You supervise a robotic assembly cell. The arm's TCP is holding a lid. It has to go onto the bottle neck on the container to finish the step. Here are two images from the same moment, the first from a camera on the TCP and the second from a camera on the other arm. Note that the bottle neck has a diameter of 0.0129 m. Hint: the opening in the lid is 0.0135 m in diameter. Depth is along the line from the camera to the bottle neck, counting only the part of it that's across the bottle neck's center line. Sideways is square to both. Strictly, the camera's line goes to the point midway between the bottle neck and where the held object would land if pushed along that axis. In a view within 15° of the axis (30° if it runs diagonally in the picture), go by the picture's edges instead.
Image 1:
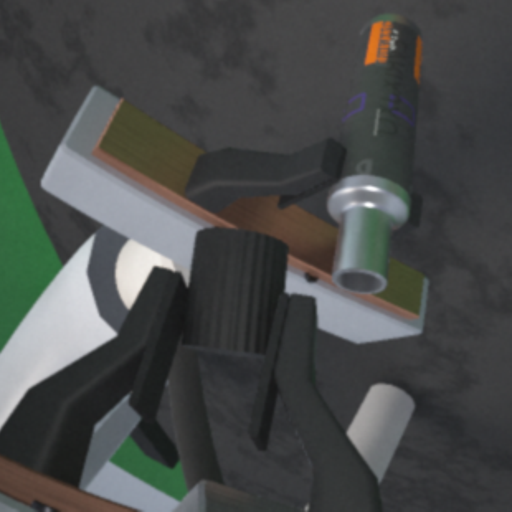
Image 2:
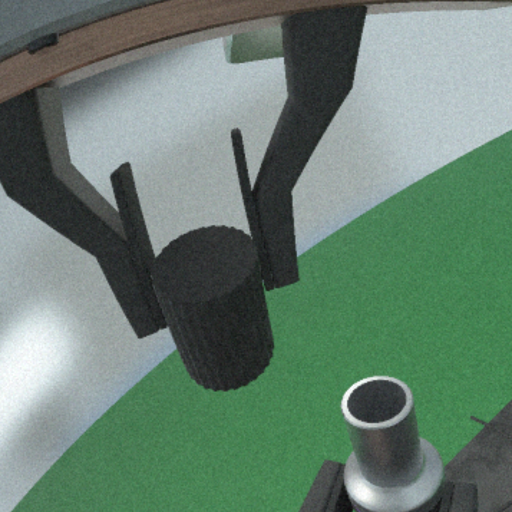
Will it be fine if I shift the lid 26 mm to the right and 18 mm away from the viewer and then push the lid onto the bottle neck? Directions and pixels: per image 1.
Not yet. Swing the lid's back end 5 deg to the left and 14 deg toward the viewer, pivoting on its leading end. Then make that move, and slide it straight on.
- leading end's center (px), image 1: (242, 241)
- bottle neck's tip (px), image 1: (359, 282)
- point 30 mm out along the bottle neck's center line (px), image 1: (345, 408)
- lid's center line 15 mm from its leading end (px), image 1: (233, 317)
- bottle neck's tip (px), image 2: (376, 400)
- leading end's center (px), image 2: (228, 350)
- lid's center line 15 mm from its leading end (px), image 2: (211, 292)
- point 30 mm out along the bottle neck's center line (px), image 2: (349, 241)
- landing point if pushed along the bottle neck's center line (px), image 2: (236, 370)
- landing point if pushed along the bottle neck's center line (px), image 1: (247, 221)
